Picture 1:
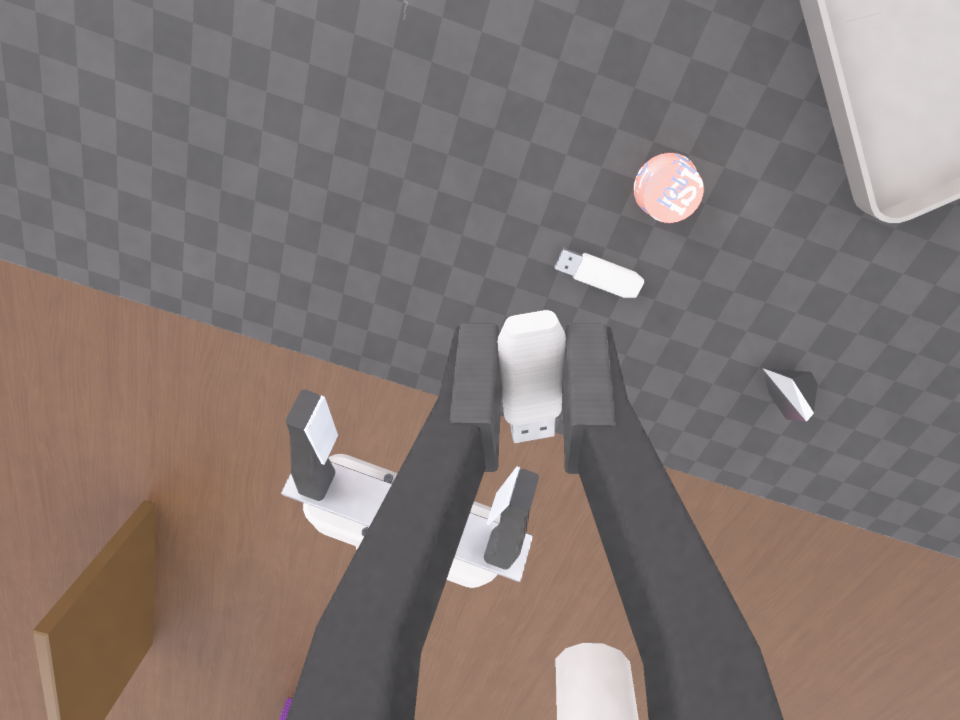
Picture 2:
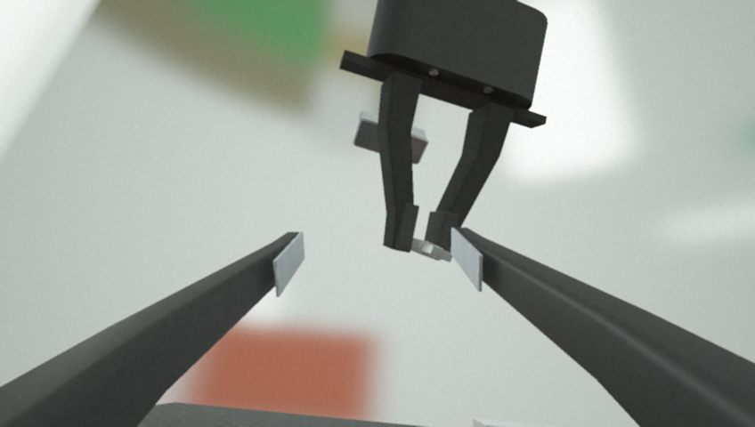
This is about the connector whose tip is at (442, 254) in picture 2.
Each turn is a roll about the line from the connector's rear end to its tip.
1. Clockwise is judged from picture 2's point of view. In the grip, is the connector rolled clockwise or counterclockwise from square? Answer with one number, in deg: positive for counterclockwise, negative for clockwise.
-12

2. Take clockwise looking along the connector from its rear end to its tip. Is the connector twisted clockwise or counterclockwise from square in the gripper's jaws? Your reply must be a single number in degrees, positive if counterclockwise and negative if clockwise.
12

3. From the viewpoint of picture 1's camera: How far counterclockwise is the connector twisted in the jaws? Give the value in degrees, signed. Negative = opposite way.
12
